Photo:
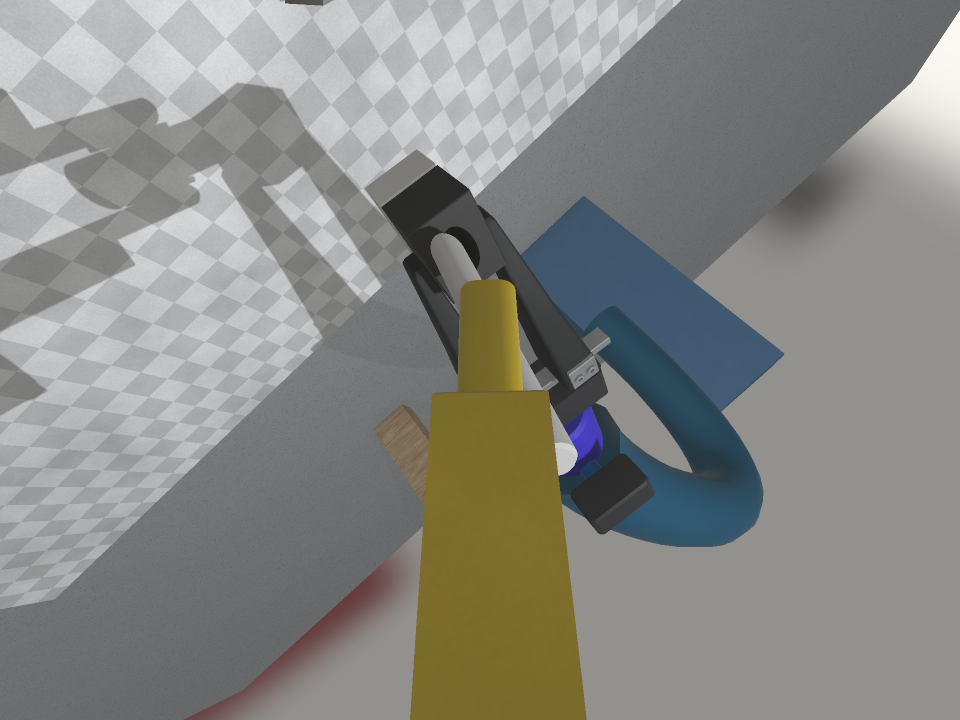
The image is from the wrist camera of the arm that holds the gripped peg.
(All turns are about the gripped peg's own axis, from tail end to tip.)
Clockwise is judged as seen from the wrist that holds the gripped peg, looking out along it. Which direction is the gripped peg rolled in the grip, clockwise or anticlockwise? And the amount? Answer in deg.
Anticlockwise, 22°
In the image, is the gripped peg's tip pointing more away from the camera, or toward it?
Away
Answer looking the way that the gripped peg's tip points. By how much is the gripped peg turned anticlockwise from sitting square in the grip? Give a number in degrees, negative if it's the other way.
22
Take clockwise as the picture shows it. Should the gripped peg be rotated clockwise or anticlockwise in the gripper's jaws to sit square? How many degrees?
Clockwise, 22°
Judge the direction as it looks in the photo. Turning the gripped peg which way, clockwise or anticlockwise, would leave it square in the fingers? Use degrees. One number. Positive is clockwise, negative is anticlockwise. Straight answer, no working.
22
